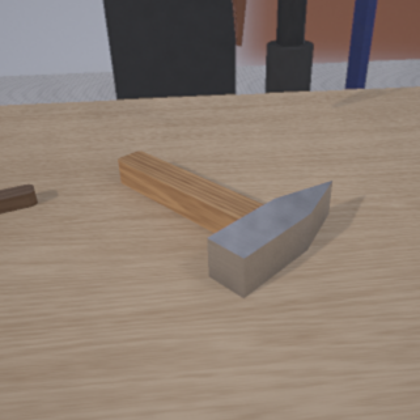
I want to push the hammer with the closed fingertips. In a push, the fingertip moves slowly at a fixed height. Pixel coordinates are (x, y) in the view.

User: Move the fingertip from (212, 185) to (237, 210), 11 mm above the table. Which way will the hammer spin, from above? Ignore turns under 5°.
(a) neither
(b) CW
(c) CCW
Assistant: c
